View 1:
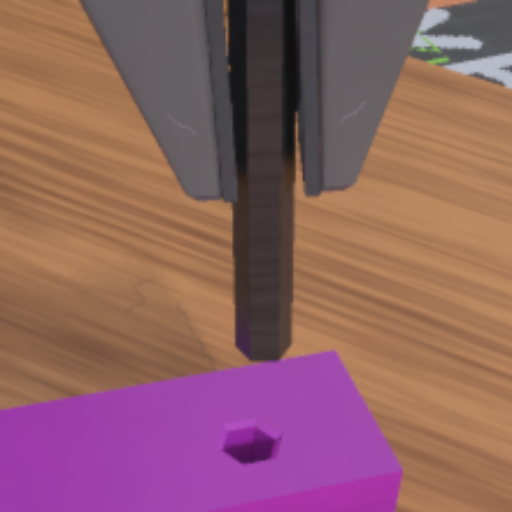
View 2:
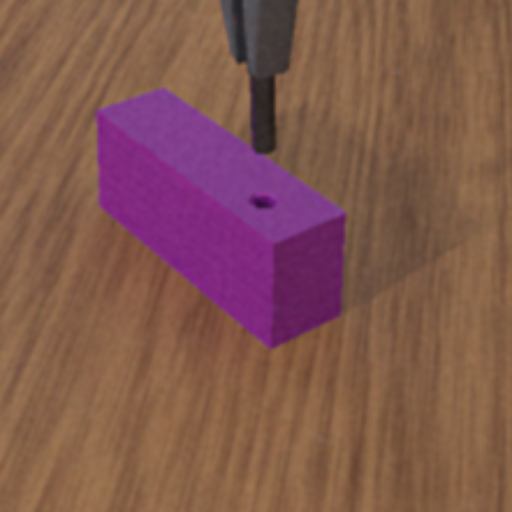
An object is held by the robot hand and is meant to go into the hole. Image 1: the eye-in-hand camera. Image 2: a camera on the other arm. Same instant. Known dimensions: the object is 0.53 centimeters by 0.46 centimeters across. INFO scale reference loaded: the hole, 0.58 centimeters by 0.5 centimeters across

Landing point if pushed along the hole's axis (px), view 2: (262, 202)

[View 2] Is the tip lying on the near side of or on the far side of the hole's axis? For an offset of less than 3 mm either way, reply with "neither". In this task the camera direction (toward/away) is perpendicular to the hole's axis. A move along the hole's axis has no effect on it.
neither
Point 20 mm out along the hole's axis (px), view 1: (261, 282)
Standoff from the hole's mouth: 13 mm
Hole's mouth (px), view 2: (264, 200)
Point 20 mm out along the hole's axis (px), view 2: (266, 118)

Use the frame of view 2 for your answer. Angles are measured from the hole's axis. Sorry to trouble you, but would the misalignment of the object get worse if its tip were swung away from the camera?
No

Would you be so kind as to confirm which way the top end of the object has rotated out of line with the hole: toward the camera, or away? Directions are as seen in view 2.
Away
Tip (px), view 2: (264, 150)

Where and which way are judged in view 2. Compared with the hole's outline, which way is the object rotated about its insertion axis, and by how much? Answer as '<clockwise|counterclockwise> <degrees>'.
clockwise 16.0
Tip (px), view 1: (263, 347)

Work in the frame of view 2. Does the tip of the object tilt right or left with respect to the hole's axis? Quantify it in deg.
2.6° right

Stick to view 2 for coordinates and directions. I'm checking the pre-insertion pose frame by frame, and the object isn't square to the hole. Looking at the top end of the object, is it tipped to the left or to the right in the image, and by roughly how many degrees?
To the left, about 2.6°
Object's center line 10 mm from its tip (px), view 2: (262, 107)
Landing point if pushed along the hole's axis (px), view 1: (256, 444)
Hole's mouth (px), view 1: (249, 440)
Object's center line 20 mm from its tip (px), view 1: (263, 165)
